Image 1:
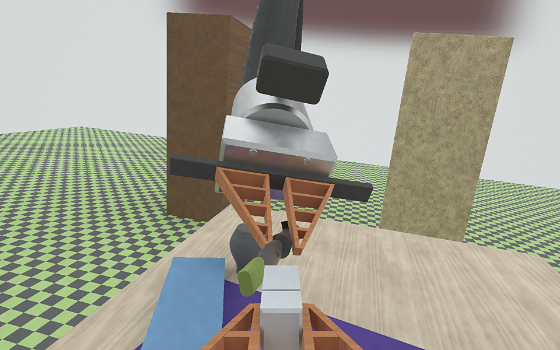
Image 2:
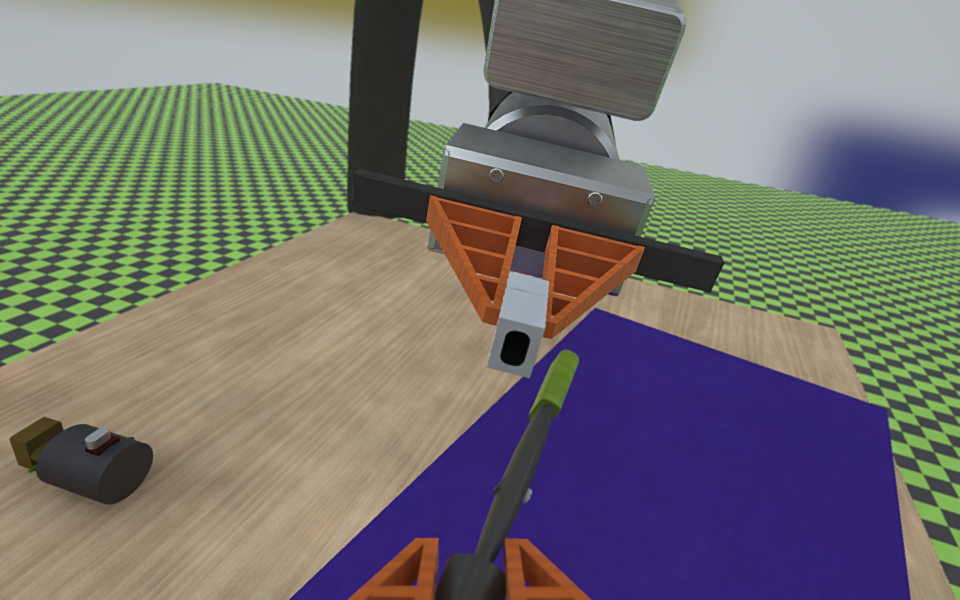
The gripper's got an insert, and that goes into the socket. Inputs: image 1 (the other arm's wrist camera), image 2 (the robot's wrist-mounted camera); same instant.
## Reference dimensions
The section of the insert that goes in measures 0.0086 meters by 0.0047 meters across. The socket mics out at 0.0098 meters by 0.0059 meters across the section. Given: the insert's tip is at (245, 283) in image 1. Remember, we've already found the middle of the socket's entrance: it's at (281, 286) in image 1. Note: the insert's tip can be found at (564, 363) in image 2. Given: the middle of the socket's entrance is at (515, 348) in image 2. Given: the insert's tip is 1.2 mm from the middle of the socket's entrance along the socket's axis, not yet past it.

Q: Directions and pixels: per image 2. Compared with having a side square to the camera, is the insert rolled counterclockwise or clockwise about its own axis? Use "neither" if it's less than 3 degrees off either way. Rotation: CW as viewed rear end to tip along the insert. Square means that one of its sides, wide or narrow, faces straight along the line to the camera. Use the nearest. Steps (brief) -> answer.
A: Across its tip, its midline runs from (556, 358) to (573, 368)
Square to the camera, that would run from (555, 359) to (573, 366)
So it's rolled about 11° clockwise
=> Clockwise

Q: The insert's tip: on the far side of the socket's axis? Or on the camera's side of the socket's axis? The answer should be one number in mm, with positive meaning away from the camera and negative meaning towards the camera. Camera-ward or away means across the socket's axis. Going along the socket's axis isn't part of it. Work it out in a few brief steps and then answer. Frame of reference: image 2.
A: Image 2: tip at (564, 363), socket at (515, 348)
Image 1: tip at (245, 283), socket at (281, 286)
Let g be the gap along the axis, d the offset away from image 2's camera, and s the offset to the right in image 2
s ≈ 11.6 mm
In image 2 it looks 1.3 mm out along the axis: 0.57 g + 0.82 d - 0.07 s = 1.3
In image 1 it looks 0.8 mm out along the axis: 0.49 g - 0.86 d + 0.15 s = 0.8
Solving: g = 1.2 mm, d = 1.8 mm
=> 1.8

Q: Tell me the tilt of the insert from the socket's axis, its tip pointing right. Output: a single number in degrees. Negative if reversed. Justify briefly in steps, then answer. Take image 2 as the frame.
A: Tip at (564, 363)
50 mm back along its center line: (484, 558)
If it were straight, that would be at (559, 554)
The difference has a component of 74.6 px left
At about 6.41 px/mm, that's 74.6 / 6.41 = 11.6 mm
Its rear end leans asin(11.6 / 50) = 13° that way, so its tip points right
=> 13

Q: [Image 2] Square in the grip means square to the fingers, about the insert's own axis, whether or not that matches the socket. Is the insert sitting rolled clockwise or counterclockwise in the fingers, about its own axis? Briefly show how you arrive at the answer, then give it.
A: Across its tip, its midline runs from (556, 358) to (573, 368)
Square in the fingers, that would run from (555, 360) to (574, 365)
So it's rolled about 21° clockwise
=> Clockwise

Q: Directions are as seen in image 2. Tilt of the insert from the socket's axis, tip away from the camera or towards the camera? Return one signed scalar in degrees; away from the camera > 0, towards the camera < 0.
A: -7

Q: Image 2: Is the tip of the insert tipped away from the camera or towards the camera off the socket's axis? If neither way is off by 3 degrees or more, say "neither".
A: Towards

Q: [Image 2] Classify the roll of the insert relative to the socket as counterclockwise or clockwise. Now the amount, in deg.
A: Clockwise, 12 degrees

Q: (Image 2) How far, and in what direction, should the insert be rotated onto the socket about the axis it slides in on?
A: 12 degrees counterclockwise
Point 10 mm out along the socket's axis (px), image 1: (281, 271)
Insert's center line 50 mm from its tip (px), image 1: (278, 247)
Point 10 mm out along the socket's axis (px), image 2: (510, 374)
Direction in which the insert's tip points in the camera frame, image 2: [0.37, -0.56, 0.74]
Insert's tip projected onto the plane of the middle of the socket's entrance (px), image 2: (564, 360)
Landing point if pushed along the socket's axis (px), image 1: (244, 285)
